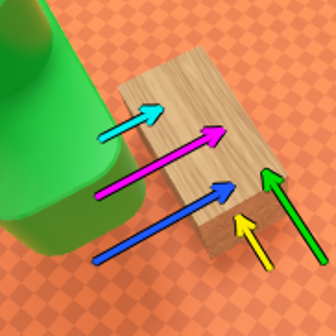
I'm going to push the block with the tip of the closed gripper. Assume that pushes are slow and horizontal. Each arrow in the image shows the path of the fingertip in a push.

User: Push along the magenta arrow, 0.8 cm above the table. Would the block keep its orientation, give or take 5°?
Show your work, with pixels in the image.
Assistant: The push goes from (97, 196) to (221, 130).
In the image, it goes mostly right.
The center of mass is at (206, 154). Projected to the push's height, it's at (210, 170).
The push's line passes above the center of mass.
Pushing right, above the center of mass, turns it clockwise.
Answer: No.
